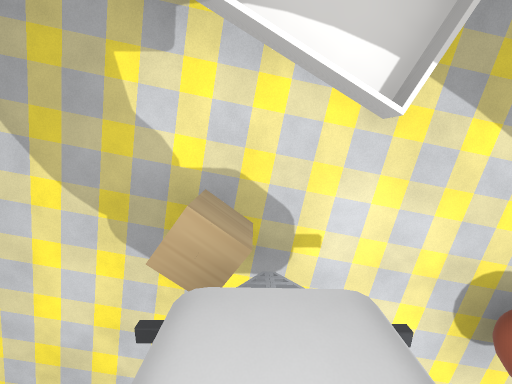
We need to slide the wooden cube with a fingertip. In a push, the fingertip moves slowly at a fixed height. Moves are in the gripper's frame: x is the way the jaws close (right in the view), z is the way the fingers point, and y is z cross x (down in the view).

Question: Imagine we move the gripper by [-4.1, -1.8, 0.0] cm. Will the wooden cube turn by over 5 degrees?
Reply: Yes.
